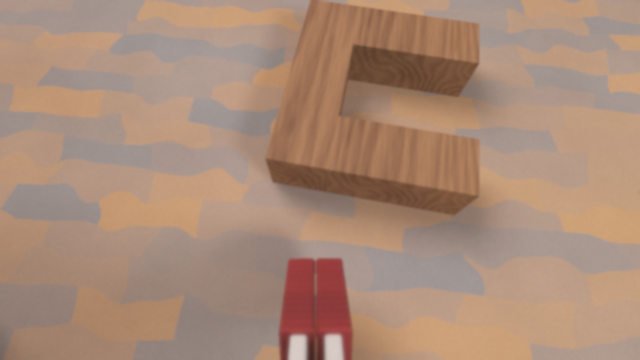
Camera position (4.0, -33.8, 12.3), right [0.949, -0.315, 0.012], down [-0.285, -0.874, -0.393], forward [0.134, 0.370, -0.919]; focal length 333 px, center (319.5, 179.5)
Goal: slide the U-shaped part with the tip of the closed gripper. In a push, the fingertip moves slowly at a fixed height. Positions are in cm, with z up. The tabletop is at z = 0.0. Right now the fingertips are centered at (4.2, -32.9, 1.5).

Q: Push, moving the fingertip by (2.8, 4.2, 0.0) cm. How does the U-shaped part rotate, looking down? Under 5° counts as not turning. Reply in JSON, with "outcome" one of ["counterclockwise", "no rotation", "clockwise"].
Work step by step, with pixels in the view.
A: The push goes from (315, 288) to (353, 150).
In the view, it goes mostly up.
The center of mass is at (366, 99). Projected to the push's height, it's at (368, 91).
The push's line passes through the center of mass.
Pushing up, through the center of mass, slides it with almost no turn.
Answer: {"outcome": "no rotation"}

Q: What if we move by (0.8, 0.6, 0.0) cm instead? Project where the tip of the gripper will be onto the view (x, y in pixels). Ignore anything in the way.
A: (333, 262)

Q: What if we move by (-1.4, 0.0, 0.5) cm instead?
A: (270, 302)
